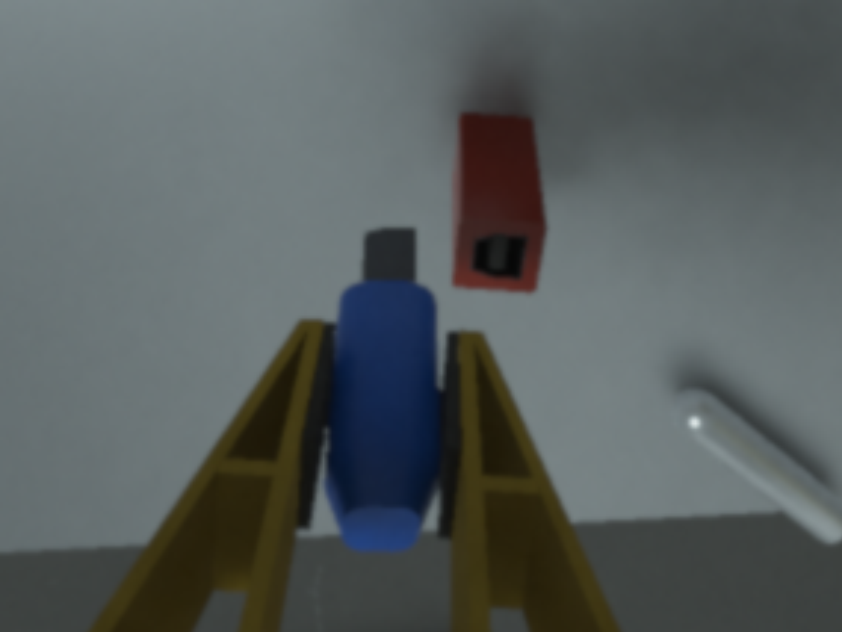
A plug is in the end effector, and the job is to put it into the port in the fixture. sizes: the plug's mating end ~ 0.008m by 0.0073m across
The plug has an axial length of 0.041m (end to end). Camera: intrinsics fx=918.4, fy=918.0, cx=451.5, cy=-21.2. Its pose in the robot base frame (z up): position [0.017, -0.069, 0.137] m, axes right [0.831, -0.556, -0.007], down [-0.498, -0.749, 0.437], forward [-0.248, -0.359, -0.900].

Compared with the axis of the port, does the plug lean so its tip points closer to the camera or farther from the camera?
Closer
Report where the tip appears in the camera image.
(388, 246)
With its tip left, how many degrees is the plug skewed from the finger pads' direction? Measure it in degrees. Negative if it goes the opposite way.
3
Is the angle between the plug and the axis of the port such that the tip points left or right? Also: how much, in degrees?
3 degrees left
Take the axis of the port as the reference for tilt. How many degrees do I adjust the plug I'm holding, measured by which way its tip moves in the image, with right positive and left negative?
3°
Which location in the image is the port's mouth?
(498, 256)
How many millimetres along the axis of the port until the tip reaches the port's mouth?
6 mm
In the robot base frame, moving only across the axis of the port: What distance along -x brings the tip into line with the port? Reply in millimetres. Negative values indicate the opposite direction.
-9
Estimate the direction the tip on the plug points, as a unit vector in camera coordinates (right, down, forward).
[-0.04, -0.48, 0.87]
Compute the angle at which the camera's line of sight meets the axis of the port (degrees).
43
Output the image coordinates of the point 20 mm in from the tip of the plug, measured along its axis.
(385, 363)
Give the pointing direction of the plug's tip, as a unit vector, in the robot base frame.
[-0.01, 0.07, -1.00]
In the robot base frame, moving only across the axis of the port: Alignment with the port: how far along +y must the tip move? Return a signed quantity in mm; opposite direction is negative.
-15
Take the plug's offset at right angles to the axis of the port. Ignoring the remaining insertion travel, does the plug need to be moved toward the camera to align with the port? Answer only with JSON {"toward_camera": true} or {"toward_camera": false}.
{"toward_camera": false}
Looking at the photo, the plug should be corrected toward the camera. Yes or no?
No
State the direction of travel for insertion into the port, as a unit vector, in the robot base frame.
[0.00, 0.00, -1.00]
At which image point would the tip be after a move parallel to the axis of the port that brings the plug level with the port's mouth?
(391, 218)
